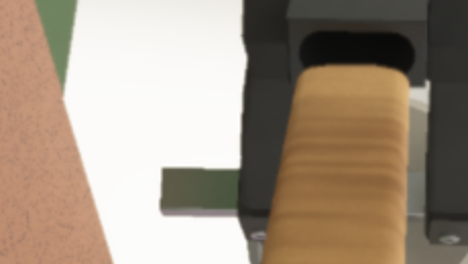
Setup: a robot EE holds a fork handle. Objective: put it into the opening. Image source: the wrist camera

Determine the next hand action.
It's lined up and straight, so guide it straight in.
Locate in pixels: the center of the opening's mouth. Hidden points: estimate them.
(357, 54)
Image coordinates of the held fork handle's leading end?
(354, 77)
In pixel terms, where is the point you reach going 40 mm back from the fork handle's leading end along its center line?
(339, 202)
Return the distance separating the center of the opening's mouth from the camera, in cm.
21.5 cm
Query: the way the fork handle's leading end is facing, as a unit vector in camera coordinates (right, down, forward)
[0.00, -0.57, 0.82]
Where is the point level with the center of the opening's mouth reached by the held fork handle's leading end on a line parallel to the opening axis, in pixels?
(357, 54)
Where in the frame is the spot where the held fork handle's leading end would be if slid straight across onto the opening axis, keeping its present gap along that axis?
(354, 77)
